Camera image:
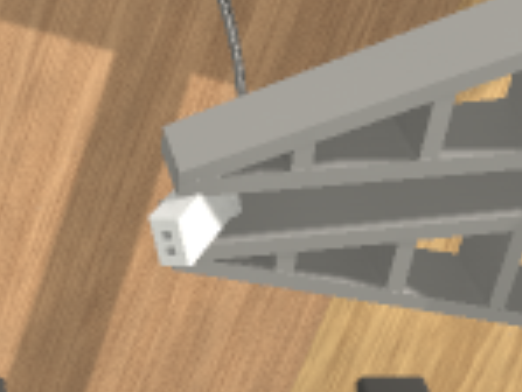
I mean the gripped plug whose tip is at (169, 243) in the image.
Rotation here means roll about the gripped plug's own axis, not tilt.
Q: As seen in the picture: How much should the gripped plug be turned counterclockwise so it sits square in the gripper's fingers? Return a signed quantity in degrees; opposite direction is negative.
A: -20
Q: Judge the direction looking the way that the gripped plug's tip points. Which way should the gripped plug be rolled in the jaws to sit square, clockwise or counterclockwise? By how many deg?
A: Counterclockwise, 20 degrees
